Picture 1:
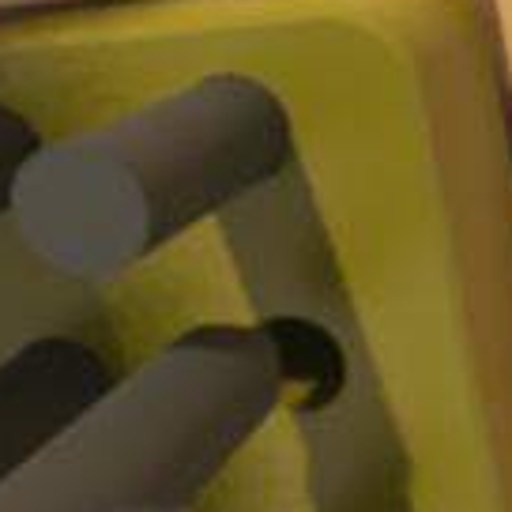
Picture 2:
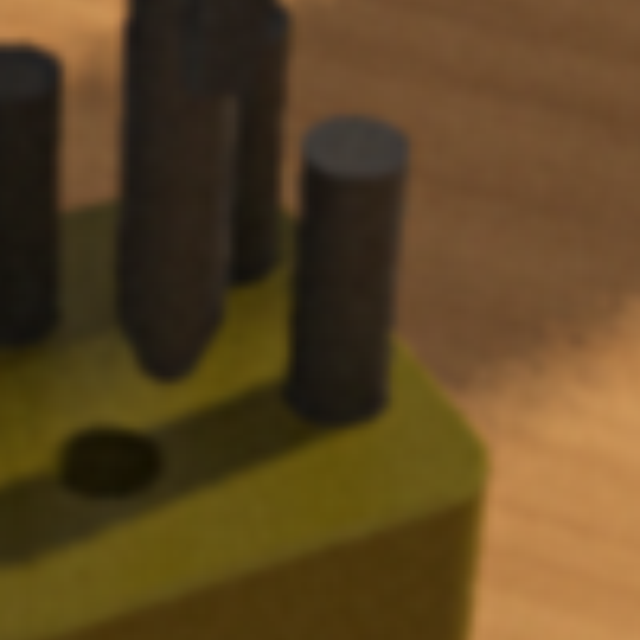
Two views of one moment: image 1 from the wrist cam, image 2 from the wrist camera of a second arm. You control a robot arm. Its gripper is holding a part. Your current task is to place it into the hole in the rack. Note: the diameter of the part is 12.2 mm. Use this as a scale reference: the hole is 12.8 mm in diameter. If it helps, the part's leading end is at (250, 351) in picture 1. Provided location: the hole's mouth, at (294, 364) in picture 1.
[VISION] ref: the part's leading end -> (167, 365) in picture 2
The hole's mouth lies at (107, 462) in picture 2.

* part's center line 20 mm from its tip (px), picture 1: (171, 427)
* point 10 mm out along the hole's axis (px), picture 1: (263, 397)
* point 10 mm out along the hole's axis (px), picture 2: (109, 391)
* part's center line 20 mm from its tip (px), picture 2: (174, 218)
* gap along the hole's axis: 12.1 mm
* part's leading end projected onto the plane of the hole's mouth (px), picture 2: (163, 451)
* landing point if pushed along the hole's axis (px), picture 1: (289, 314)
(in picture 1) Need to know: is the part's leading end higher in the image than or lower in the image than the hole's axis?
higher
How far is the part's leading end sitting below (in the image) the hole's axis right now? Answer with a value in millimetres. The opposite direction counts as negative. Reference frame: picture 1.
-6.5
